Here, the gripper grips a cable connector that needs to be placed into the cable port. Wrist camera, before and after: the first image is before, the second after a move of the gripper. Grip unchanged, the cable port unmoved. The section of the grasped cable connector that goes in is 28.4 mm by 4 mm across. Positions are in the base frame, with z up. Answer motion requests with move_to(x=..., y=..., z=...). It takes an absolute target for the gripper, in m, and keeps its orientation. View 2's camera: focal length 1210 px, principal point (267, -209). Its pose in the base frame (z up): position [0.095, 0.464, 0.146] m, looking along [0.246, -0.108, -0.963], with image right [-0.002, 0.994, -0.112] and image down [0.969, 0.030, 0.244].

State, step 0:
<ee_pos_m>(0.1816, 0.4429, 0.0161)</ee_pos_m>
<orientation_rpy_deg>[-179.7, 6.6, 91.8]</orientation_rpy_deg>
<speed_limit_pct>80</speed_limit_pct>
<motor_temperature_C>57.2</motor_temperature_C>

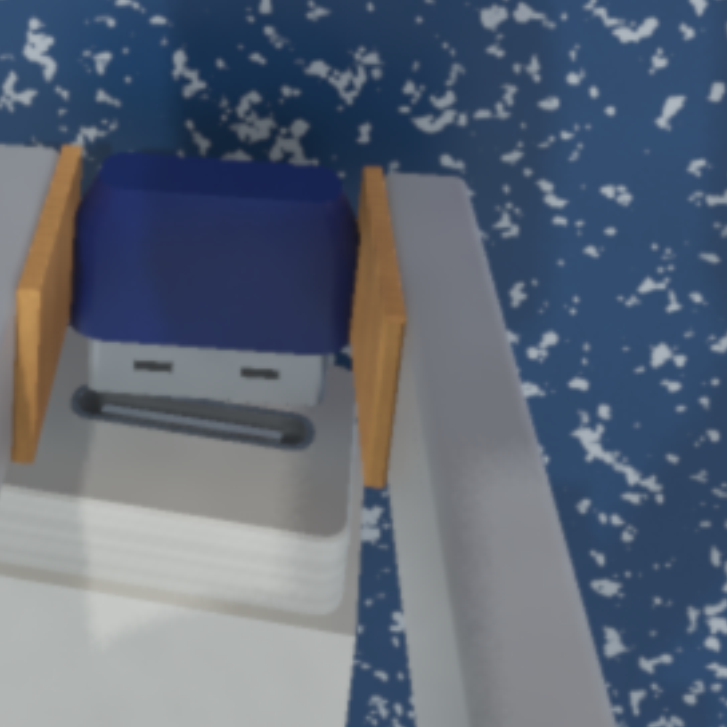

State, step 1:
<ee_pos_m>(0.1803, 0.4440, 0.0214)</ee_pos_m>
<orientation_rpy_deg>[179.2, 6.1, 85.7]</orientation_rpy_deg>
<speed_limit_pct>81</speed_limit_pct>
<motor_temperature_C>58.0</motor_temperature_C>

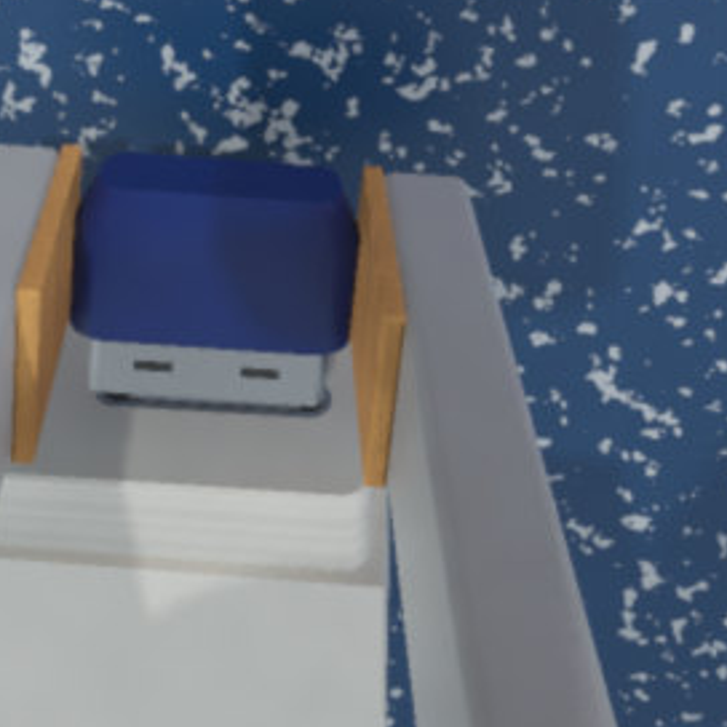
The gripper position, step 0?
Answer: (0.1816, 0.4429, 0.0161)
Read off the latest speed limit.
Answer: 81%
